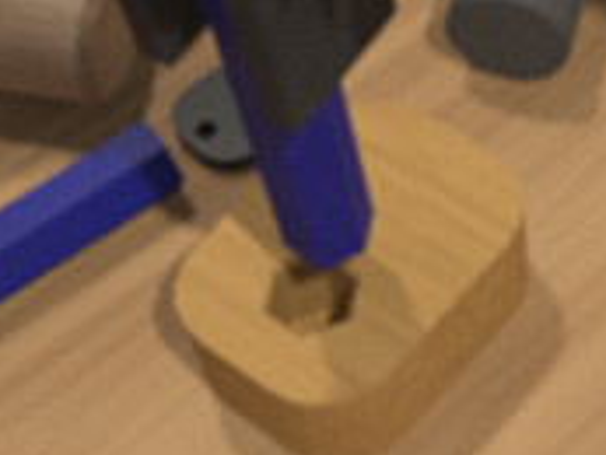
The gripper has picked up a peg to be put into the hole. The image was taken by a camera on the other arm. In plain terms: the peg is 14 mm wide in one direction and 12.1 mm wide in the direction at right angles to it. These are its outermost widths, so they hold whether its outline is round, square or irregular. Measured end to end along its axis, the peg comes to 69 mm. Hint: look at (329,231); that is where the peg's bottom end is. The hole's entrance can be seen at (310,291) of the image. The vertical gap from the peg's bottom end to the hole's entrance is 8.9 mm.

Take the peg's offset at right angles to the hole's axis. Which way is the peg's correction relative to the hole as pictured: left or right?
Left

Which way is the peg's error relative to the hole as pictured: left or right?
Right
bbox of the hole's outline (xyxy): [265, 253, 355, 331]
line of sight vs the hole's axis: 33°
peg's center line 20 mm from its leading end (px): (305,147)

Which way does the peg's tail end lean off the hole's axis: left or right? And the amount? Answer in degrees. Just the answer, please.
left, 1°
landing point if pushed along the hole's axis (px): (338,264)

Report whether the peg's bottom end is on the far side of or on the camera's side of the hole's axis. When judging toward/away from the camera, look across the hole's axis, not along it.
far side

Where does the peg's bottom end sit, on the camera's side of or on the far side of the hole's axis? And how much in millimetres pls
far side, 3.5 mm

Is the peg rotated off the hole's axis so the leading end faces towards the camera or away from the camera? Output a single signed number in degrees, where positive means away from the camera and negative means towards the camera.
-1
